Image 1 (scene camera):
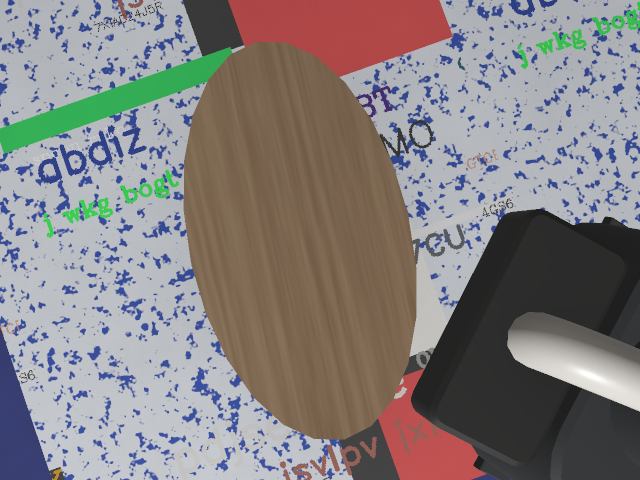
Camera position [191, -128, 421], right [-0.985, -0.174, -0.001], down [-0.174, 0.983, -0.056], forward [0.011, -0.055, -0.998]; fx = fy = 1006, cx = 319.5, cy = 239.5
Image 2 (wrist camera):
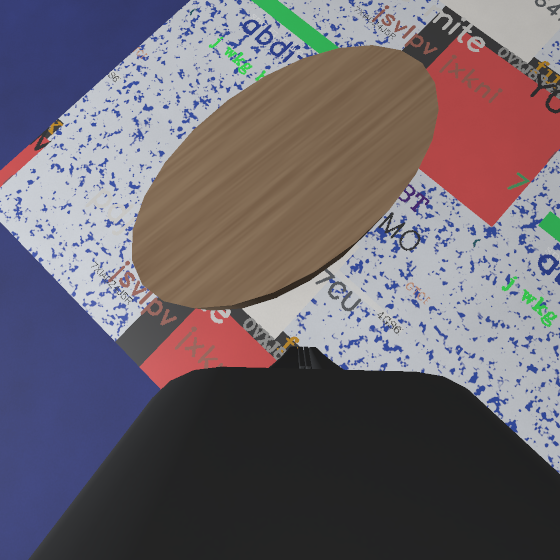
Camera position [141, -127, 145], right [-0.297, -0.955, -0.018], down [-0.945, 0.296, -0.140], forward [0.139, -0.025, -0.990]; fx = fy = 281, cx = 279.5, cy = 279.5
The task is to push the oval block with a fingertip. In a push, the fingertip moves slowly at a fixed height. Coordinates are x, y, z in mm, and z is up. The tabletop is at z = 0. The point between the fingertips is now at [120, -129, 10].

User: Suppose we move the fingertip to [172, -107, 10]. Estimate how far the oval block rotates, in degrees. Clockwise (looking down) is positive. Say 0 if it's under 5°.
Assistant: 17
